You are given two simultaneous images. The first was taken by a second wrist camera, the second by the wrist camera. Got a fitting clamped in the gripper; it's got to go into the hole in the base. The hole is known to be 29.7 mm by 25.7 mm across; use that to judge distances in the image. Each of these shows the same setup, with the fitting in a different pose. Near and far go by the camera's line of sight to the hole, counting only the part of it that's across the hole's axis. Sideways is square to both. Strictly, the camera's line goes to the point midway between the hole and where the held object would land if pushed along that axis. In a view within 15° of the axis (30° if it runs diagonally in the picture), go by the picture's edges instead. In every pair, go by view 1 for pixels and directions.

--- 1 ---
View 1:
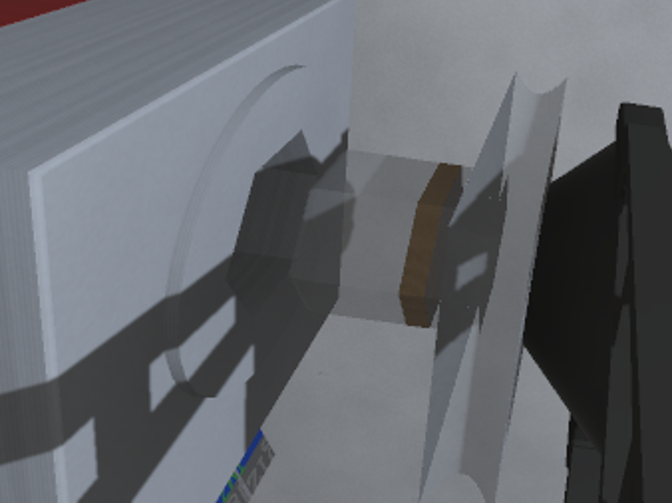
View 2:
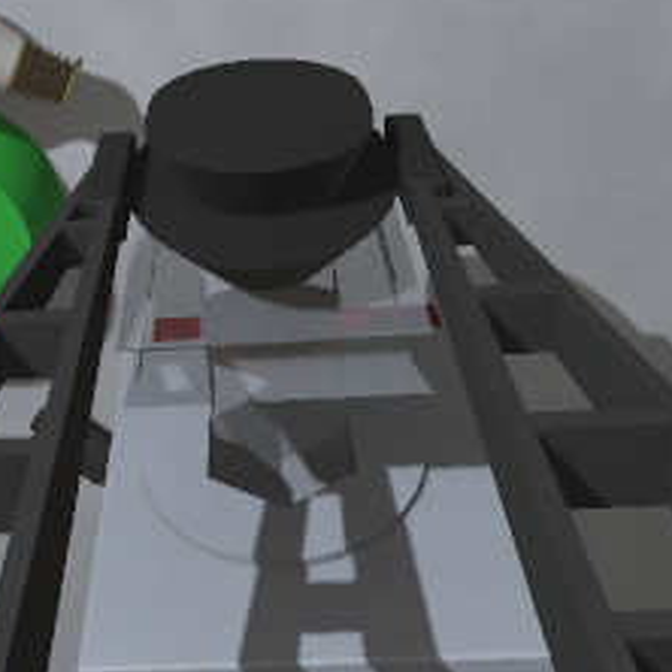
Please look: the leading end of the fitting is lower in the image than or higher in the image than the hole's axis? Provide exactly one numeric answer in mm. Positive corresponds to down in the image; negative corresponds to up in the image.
0
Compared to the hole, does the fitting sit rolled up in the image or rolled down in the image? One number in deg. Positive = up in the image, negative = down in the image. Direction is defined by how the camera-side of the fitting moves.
0.0
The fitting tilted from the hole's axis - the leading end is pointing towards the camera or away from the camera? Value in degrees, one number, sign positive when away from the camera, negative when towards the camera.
0.0
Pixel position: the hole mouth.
[278, 220]

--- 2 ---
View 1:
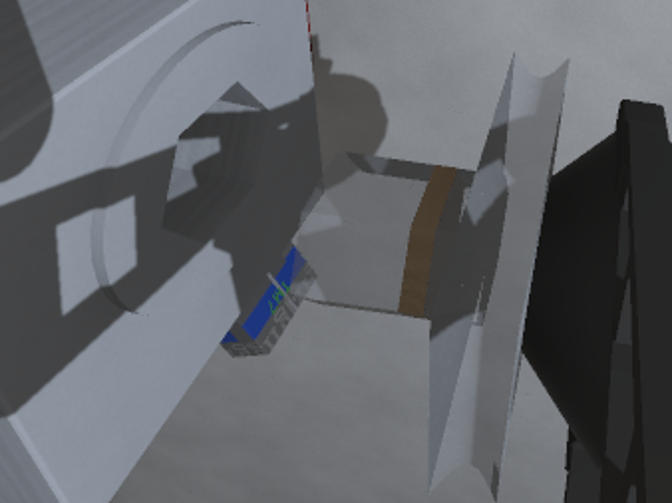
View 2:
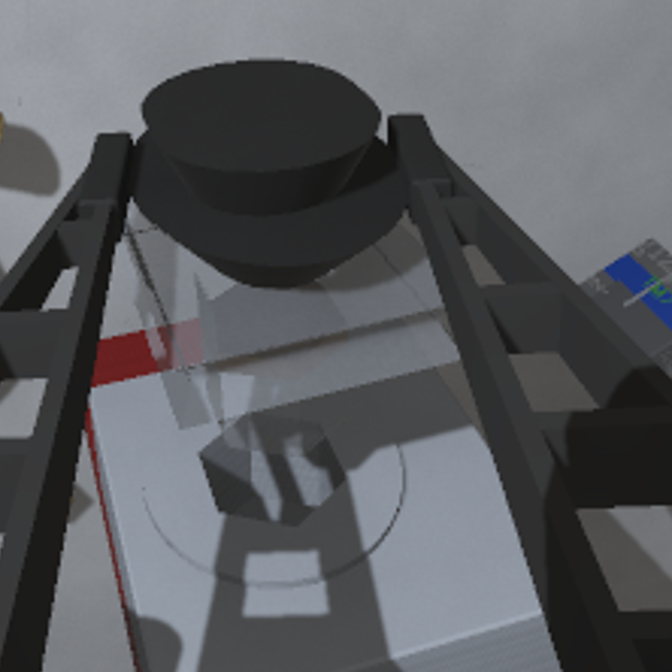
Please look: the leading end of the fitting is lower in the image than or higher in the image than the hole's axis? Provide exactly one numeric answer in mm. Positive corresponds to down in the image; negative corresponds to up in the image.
7
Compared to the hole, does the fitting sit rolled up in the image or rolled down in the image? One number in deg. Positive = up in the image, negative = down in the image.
-0.3
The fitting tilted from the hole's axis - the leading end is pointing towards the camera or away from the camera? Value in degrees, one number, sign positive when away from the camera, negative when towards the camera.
-2.6
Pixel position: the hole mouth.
[221, 163]
